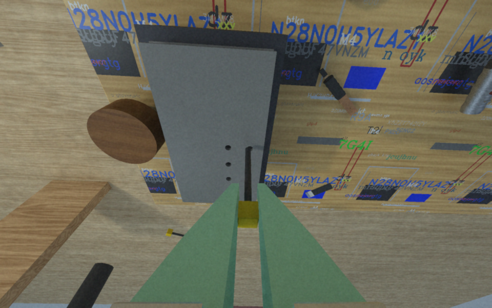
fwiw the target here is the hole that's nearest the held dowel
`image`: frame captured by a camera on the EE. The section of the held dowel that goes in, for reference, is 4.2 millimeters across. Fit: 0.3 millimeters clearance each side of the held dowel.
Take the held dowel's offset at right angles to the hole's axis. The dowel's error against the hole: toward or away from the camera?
Toward

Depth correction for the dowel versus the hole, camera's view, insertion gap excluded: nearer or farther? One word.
farther

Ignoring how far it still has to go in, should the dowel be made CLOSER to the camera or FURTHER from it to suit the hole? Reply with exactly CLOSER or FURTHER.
FURTHER

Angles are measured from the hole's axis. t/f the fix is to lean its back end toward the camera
true

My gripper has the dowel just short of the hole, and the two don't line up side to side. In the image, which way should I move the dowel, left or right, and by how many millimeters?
Right, 1.4 mm

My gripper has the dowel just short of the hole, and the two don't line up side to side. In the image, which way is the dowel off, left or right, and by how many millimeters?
Left, 1.4 mm

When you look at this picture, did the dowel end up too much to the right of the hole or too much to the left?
left
